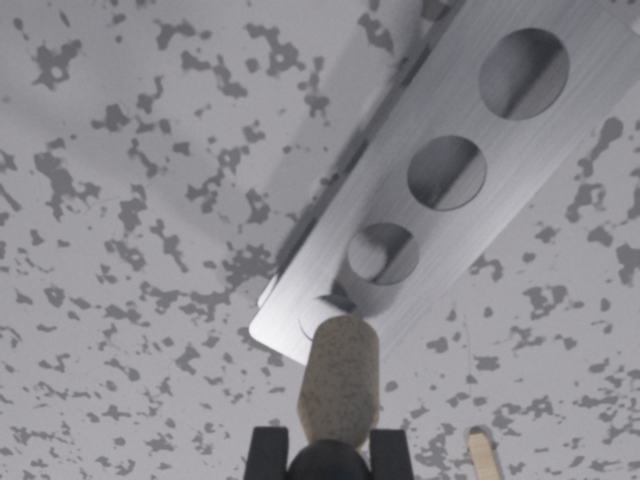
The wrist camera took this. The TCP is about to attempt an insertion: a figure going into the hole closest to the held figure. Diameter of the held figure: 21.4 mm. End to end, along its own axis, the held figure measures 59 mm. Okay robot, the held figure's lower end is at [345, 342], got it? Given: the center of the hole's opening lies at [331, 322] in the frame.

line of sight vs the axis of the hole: 36 degrees

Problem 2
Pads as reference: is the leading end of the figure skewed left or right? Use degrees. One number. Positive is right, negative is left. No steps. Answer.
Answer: +6
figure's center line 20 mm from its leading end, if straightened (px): [344, 388]
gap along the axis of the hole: 11 mm
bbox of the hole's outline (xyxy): [299, 294, 363, 348]
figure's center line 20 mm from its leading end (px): [340, 388]
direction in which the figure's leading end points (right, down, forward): [0.13, -0.41, 0.90]

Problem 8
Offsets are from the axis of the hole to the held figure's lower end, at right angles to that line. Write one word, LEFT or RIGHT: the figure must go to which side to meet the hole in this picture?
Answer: LEFT

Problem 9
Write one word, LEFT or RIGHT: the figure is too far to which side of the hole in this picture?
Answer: RIGHT

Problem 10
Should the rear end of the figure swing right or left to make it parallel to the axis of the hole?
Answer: right
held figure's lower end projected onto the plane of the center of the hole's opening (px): [346, 322]
